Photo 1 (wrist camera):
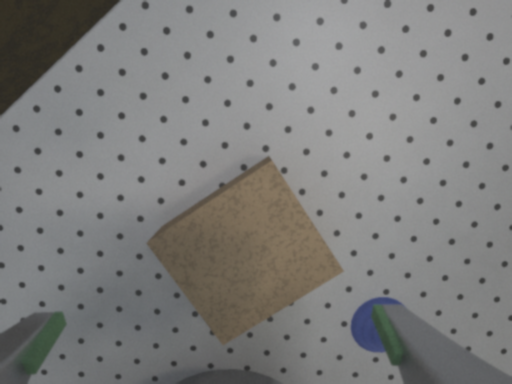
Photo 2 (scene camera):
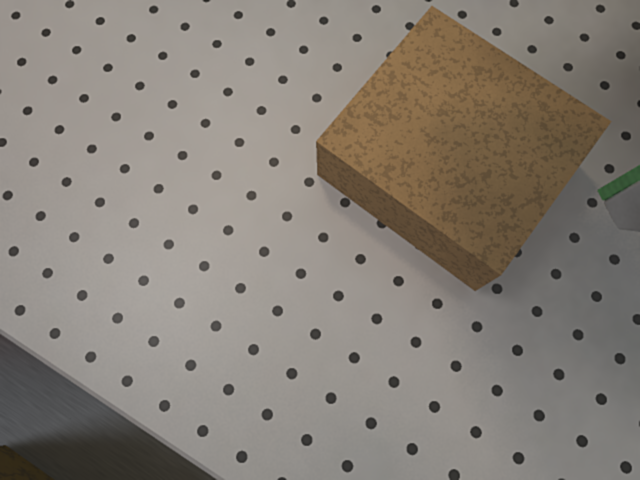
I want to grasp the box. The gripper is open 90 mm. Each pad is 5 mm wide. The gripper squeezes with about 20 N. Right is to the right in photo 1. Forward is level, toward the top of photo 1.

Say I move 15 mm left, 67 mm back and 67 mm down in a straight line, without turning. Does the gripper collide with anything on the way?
No
